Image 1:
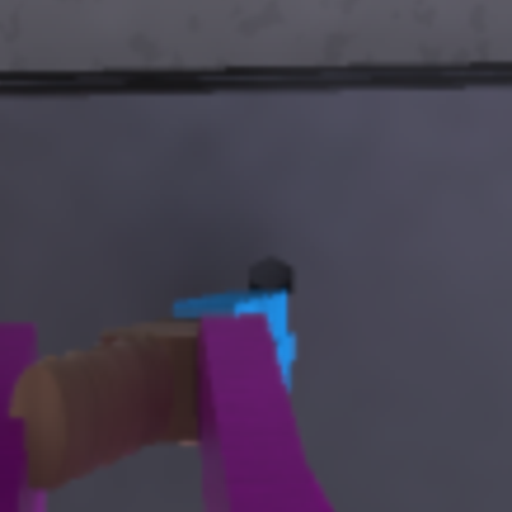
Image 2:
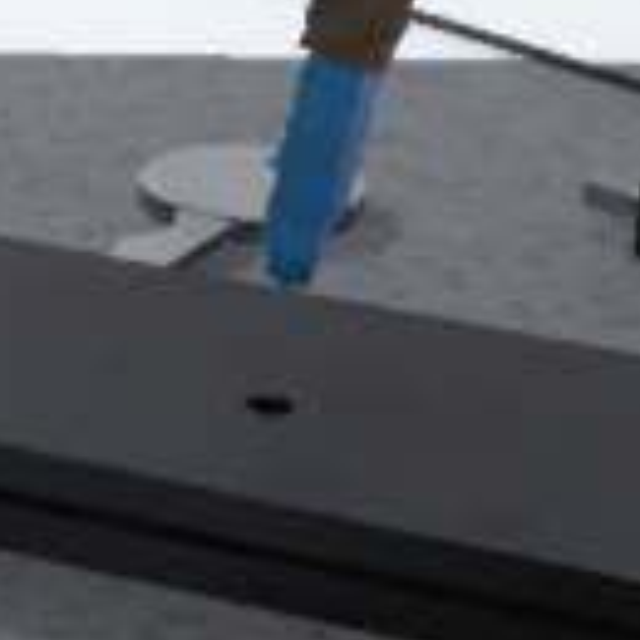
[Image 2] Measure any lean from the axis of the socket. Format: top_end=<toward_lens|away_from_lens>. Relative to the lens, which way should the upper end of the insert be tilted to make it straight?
top_end=away_from_lens
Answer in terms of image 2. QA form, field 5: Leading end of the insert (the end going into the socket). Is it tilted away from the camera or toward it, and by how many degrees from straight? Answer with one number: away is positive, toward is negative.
18°
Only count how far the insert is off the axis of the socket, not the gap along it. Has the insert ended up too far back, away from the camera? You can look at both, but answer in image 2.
Yes
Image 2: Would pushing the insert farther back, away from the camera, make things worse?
Yes
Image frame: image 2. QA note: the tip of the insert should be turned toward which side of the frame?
Right
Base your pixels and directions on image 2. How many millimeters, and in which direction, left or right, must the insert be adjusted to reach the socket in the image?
1 mm, left
